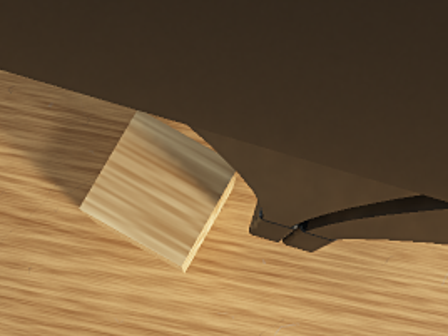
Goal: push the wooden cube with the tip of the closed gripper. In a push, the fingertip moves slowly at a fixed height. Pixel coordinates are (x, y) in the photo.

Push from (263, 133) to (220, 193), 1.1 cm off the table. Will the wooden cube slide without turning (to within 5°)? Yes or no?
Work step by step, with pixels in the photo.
In the photo, it goes mostly down.
The center of mass is at (163, 197).
The push's line passes right of the center of mass.
Pushing down, right of the center of mass, turns it clockwise.
Answer: No
